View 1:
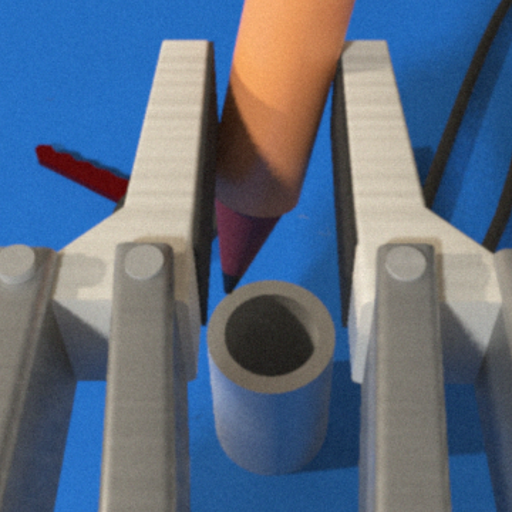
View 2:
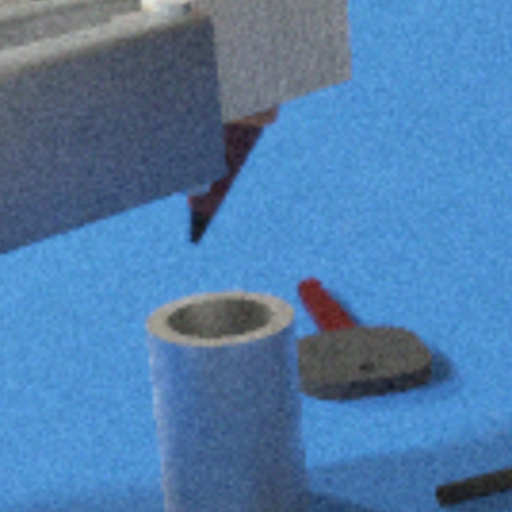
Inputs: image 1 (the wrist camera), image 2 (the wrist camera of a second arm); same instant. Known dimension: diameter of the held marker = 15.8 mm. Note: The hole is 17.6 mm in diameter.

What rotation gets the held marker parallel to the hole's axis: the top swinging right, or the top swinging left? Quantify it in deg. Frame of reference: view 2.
left, 19°

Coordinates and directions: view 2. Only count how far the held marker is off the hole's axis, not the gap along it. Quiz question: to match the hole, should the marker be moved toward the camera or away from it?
Toward it

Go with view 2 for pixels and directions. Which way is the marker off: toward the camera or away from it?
Away from the camera, 7.4 mm.
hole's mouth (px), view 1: (270, 333)
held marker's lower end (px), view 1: (227, 291)
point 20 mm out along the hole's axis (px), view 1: (270, 271)
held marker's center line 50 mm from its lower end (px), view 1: (288, 48)
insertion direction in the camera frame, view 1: [0.02, 0.72, 0.70]
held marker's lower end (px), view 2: (193, 242)
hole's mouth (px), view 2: (220, 317)
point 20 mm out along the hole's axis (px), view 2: (209, 200)
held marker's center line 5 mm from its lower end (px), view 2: (201, 214)
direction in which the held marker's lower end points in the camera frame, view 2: [-0.30, 0.89, 0.34]
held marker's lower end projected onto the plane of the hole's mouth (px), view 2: (199, 303)
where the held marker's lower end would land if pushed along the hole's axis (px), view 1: (230, 323)

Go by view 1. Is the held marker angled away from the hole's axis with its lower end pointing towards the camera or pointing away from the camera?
towards

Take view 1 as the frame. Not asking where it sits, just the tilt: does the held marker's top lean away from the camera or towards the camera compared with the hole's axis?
away
